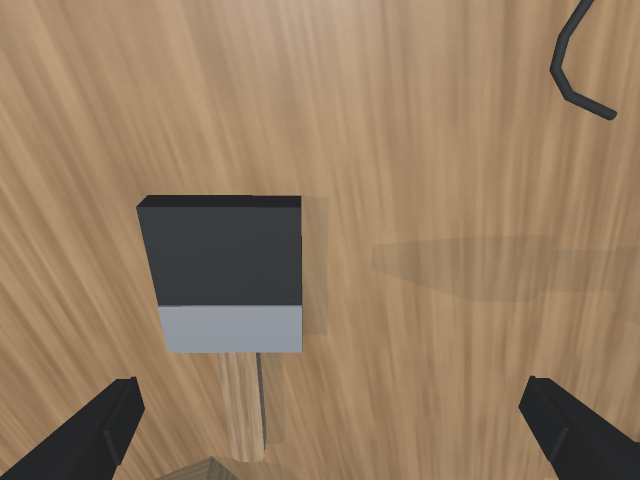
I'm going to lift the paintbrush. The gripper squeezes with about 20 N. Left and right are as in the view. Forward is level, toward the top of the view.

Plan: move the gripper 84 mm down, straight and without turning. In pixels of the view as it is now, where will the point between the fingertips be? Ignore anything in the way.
[324, 237]

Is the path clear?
No
